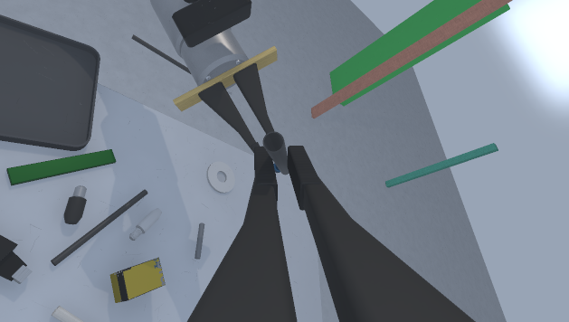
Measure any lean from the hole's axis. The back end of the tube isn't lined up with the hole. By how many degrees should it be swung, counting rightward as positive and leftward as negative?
+6.6°

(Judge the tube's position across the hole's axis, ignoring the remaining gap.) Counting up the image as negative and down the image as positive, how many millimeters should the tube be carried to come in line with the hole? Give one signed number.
-5.2 mm

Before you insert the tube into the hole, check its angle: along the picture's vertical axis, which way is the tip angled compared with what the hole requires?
Down

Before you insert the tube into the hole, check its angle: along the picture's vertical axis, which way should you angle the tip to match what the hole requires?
Up

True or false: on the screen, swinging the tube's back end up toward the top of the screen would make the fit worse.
True
